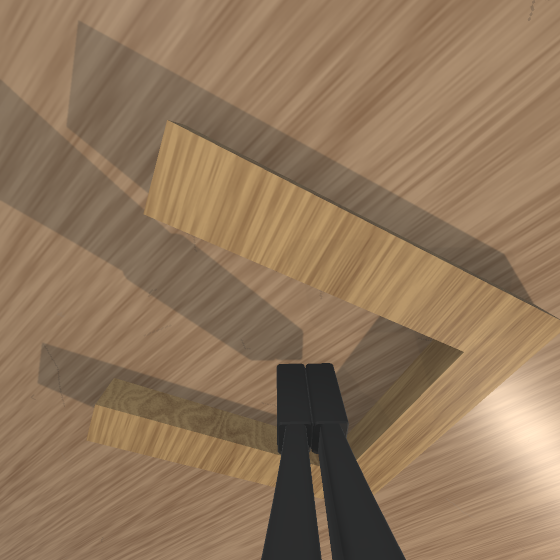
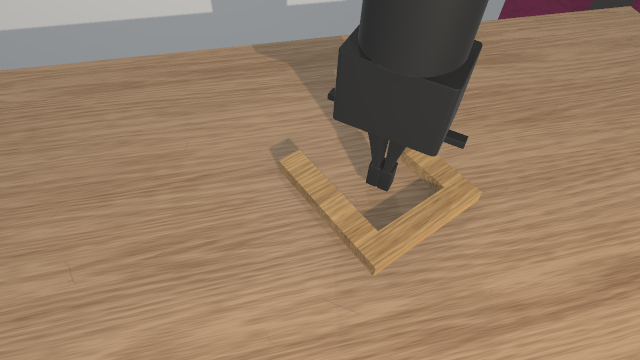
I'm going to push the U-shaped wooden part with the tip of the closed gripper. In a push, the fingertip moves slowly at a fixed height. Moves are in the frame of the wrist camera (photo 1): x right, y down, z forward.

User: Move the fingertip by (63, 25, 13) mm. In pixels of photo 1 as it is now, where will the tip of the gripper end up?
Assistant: (446, 423)

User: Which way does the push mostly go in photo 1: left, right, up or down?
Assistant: right

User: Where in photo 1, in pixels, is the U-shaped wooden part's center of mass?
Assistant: (326, 385)

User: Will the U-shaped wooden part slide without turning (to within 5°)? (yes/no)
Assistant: yes
